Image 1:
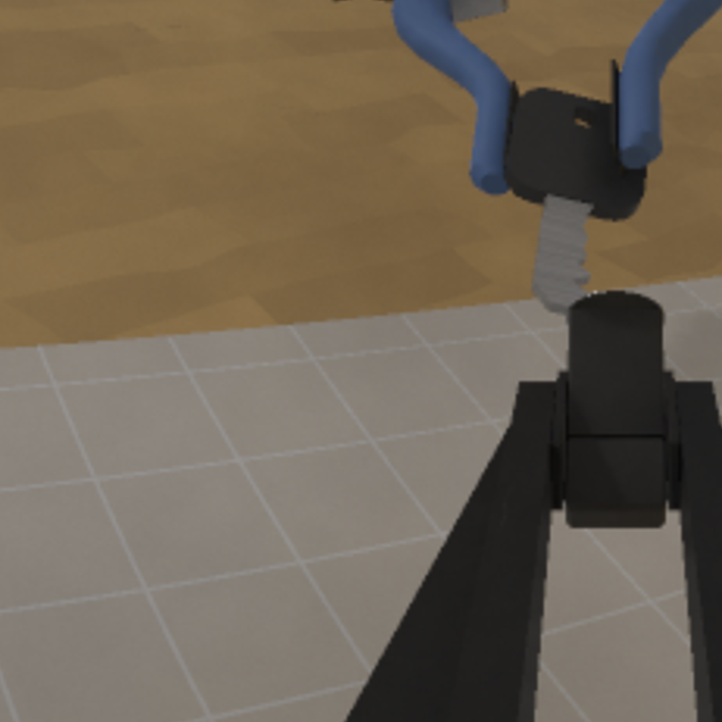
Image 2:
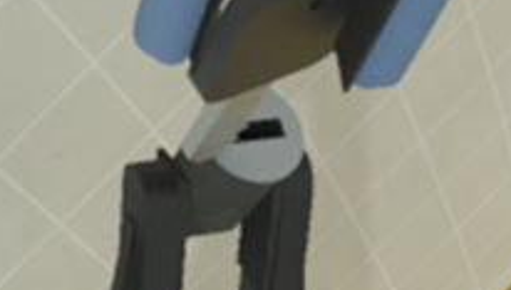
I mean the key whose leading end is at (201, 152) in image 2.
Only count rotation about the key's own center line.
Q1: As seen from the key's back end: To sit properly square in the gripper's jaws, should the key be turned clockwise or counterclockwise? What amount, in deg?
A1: Clockwise, 30°
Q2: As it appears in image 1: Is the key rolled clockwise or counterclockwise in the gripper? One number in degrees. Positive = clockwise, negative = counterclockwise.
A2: 30
